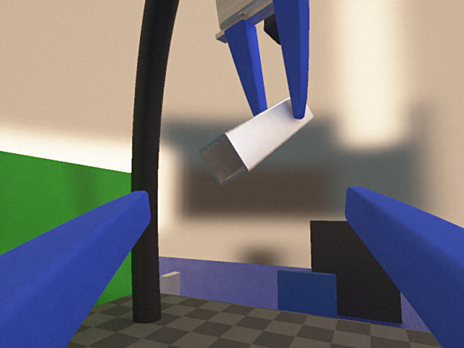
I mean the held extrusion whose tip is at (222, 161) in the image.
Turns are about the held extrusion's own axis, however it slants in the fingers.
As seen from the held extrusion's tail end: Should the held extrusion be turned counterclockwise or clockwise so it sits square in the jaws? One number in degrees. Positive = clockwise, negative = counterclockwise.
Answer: -12
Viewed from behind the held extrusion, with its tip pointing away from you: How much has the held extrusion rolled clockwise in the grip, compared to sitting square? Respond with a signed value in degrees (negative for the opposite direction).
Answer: +12
